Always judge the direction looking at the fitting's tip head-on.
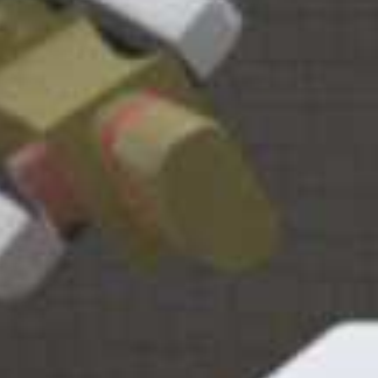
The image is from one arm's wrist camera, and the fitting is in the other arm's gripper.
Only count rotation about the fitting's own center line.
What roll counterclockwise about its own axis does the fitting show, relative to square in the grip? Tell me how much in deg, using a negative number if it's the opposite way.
-17

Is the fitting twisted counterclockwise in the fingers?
No
